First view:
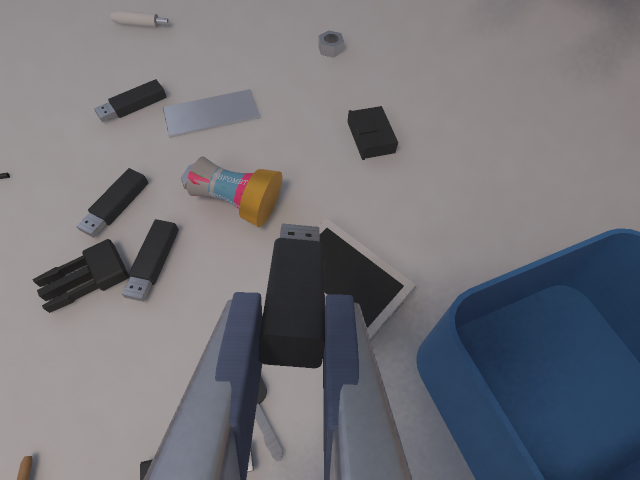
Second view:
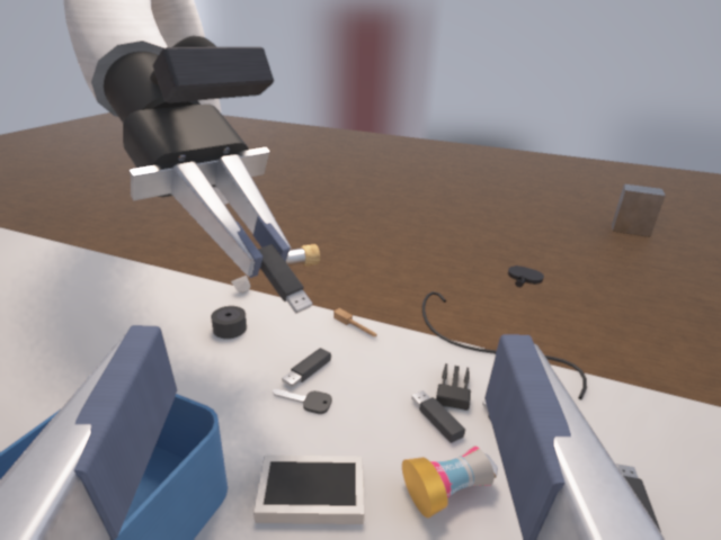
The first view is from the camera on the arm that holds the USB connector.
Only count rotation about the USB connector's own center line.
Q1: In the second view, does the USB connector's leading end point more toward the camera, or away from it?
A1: Toward

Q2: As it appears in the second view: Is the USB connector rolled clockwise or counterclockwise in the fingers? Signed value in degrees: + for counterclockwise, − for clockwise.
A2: 5

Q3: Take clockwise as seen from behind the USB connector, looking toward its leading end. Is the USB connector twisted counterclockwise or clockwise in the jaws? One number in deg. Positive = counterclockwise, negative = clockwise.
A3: -5

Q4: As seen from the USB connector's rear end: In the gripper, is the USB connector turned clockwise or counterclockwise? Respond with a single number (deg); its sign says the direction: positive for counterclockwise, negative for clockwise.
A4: -5
